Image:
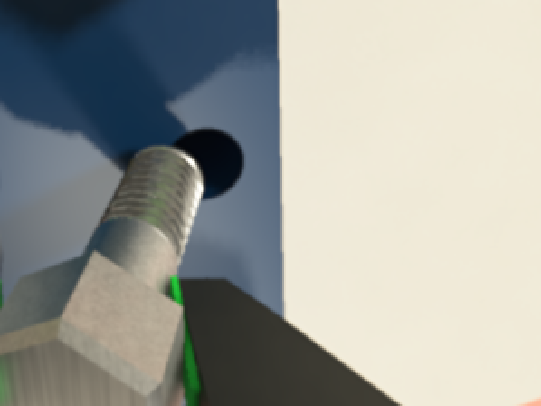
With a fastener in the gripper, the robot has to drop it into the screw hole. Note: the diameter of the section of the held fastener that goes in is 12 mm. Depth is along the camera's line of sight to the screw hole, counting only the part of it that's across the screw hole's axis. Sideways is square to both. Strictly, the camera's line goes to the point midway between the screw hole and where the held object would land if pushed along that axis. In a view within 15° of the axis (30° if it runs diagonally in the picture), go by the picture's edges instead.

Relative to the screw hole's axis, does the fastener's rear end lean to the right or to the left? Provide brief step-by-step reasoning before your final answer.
Tip at [165, 177]
30 mm back along its center line: [107, 316]
If it were straight, that would be at [209, 315]
The difference has a component of 97.1 px to the left
At about 8.77 px/mm, that's 97.1 / 8.77 = 11.1 mm
Its rear end leans asin(11.1 / 30) = 22° that way, so its tip points to the right
So: left
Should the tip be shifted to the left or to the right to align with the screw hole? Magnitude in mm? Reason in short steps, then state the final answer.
Tip at [165, 177], screw hole at [204, 164]
Gap along the axis ≈ 3.5 mm
Pushed straight in, it lands at [161, 166]
Its miss has a component of 40.3 px to the left
Scale that way ≈ 6.33 px/mm
Offset = 40.3 / 6.33 = 6.4 mm
So: right, 6.4 mm
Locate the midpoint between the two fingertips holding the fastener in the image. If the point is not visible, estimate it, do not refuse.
[85, 293]
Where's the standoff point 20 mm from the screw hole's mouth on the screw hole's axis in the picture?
[237, 240]
